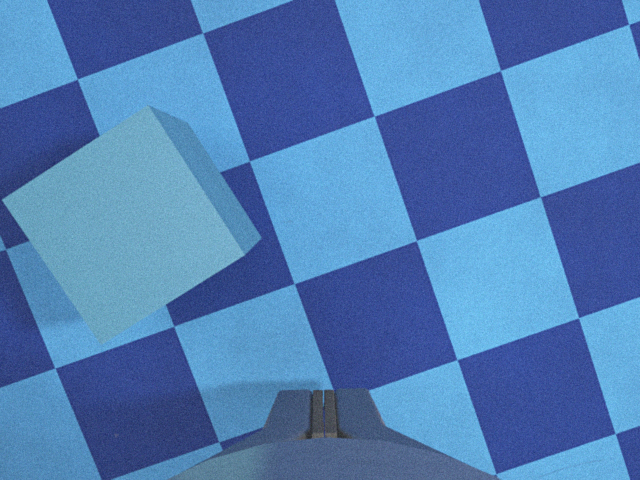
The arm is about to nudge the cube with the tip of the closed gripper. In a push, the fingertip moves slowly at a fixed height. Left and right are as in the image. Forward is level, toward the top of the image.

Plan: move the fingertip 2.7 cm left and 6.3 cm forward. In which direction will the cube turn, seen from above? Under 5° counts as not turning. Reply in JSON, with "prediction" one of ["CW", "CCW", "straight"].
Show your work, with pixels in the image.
The push goes from [324, 427] to [212, 172].
In the image, it goes mostly up.
The center of mass is at [149, 221]. Projected to the push's height, it's at [154, 220].
The push's line passes right of the center of mass.
Pushing up, right of the center of mass, turns it counterclockwise.
Answer: {"prediction": "CCW"}
